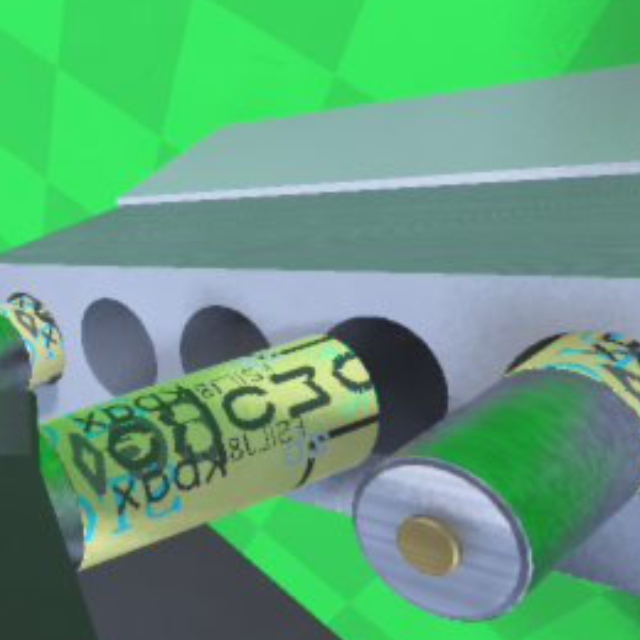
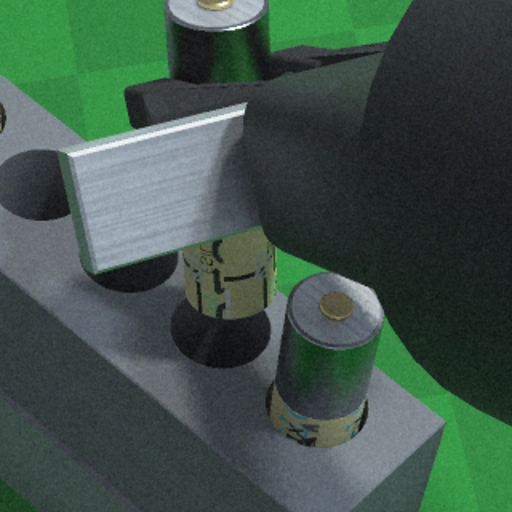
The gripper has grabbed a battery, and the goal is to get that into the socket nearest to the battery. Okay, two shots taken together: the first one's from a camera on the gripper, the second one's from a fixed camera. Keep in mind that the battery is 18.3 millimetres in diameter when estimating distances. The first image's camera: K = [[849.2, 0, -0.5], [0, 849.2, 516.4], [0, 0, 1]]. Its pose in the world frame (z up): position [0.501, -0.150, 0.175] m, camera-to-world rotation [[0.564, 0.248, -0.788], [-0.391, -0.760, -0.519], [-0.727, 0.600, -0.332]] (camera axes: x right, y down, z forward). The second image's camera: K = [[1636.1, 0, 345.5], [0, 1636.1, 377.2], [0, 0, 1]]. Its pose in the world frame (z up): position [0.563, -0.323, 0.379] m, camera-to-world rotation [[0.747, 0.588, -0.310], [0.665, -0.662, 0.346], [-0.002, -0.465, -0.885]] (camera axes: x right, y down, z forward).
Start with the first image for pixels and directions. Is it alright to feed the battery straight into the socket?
No. Swing the battery's rear end 11° down in the image and 8° closer to the camera, pivoting on its leading end. Move the battery 1.7 mm down in the image and 1.2 mm farther from the camera. Then slide it straight in.
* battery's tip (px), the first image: (328,402)
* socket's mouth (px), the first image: (375,387)
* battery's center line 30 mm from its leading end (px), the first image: (132,470)
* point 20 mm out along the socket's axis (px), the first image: (282,446)
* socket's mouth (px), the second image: (220,327)
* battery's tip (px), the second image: (231,290)
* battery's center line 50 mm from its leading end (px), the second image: (220,76)
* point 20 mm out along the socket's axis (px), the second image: (227,265)
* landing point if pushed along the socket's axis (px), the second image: (227,322)
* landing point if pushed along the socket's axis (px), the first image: (374,373)
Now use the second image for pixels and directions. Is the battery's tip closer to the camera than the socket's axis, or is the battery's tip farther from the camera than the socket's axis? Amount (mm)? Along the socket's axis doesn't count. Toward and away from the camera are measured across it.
farther, 1.6 mm
